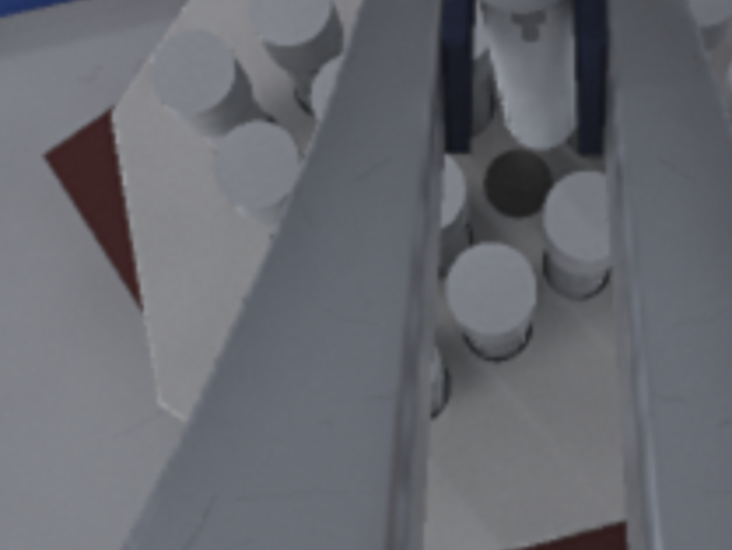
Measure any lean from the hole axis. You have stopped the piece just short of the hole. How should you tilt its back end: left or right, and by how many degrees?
Right, 2°
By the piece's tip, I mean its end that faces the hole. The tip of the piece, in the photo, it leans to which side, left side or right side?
right
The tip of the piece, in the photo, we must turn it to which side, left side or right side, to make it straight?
left
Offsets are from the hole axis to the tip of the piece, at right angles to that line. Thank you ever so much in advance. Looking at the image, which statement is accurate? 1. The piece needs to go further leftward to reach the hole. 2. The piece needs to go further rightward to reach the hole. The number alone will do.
1
